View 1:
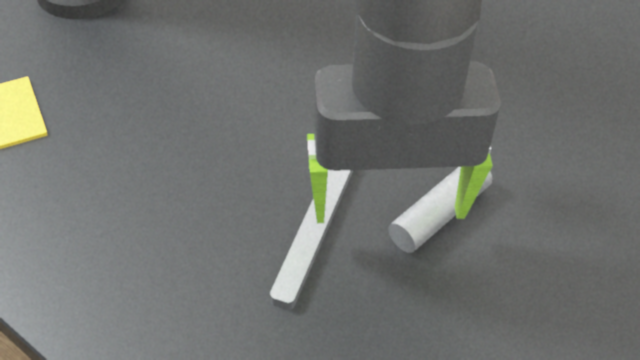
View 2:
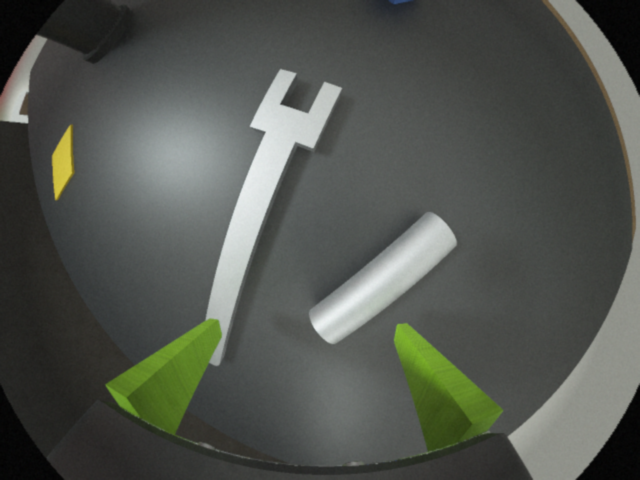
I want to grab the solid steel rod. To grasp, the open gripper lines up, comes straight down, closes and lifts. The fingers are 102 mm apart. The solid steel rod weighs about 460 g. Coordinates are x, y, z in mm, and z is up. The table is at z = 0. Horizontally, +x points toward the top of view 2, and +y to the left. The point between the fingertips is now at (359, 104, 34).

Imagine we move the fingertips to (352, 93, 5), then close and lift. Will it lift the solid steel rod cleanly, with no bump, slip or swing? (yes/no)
no

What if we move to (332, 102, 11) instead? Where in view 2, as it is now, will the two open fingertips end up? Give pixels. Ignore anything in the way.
(241, 340) and (382, 344)

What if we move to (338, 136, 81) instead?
(149, 389) and (342, 427)

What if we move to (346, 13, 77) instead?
(391, 408) and (537, 360)
